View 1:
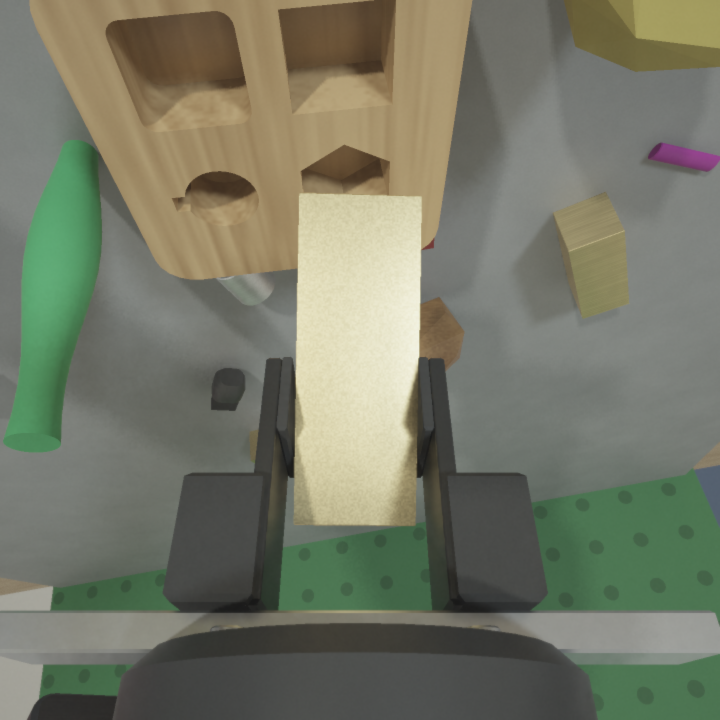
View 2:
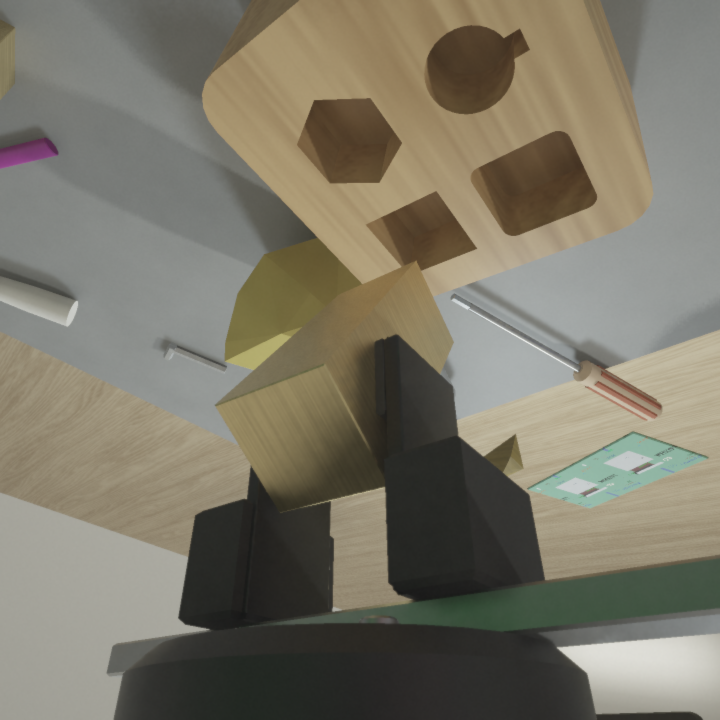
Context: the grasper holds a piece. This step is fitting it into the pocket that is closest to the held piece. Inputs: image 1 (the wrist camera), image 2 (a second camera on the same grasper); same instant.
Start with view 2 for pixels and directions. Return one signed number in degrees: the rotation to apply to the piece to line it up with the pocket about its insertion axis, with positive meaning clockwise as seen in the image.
-2
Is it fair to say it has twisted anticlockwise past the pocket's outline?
No
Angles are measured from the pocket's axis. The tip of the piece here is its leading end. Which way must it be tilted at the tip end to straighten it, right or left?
left
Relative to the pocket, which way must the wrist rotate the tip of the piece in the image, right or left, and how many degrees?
Left, 11 degrees
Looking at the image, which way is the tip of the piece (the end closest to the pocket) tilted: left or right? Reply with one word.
right
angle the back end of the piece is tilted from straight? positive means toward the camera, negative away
+29°
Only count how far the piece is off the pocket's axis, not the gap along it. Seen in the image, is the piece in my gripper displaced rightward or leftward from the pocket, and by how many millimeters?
Leftward, 4.3 mm
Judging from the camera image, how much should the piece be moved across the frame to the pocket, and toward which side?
4.3 mm toward the right
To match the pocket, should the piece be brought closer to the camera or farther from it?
Farther
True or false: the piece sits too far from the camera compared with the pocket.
False
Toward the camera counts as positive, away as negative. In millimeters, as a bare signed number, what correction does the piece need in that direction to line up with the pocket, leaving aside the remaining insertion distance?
-7.2
